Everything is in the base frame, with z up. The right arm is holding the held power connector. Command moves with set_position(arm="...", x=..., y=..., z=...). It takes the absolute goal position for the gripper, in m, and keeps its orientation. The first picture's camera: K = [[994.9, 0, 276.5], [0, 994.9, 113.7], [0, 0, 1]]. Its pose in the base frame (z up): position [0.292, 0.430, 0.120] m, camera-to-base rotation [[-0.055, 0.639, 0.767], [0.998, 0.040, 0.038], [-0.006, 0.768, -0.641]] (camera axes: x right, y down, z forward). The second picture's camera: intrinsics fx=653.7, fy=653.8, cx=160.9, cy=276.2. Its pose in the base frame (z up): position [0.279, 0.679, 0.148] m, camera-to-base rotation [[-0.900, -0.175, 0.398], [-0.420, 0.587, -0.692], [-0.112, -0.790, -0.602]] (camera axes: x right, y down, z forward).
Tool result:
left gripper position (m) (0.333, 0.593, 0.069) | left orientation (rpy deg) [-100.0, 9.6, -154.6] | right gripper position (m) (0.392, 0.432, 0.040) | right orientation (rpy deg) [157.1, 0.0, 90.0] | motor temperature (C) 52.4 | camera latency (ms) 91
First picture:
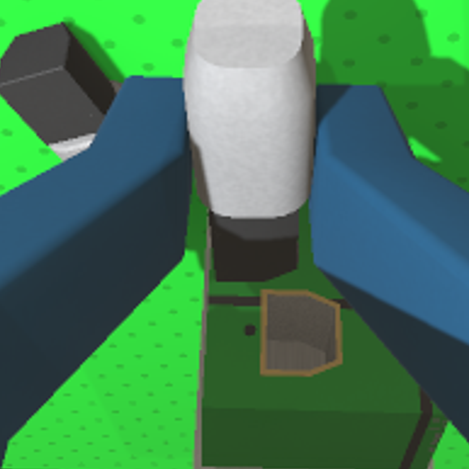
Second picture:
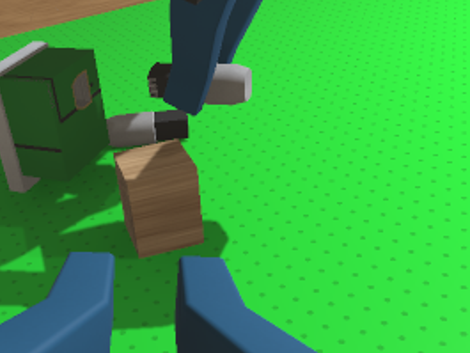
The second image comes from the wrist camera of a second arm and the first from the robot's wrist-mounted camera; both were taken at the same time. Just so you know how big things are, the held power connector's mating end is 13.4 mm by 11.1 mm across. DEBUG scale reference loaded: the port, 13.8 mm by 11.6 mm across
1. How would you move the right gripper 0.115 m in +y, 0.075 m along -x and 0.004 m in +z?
set_position(arm="right", x=0.317, y=0.547, z=0.044)
